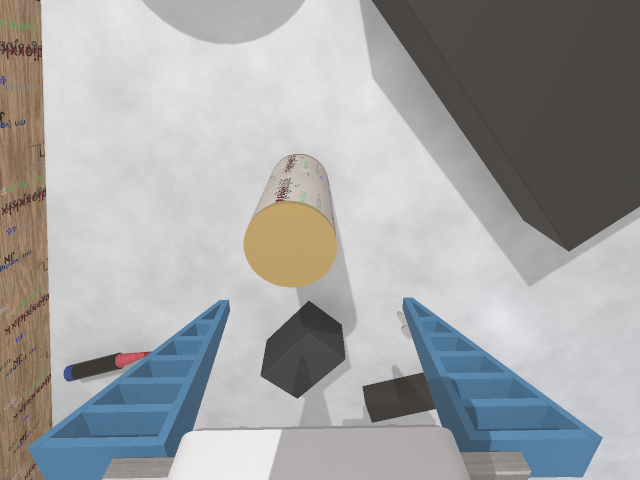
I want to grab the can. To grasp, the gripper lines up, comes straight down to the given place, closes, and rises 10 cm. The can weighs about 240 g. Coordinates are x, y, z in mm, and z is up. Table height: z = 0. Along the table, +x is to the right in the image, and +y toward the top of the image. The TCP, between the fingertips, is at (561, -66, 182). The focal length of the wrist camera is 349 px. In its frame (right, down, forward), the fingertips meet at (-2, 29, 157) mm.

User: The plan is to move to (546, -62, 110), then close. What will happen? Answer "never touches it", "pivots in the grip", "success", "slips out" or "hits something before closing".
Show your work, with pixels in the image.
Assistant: Open fingertips: (229, 231) and (353, 230)
Their height above the table: 110 mm
Way in: clear.
The fingers overlap it by 24 mm from their tips.
Width at the pads: 52 mm
Once gripped, the pads press on it head-on.
Weight: about 240 g
Center of mass: (296, 207), 2 mm horizontally from the middle of where it's gripped
The pads can hold that.
Answer: success
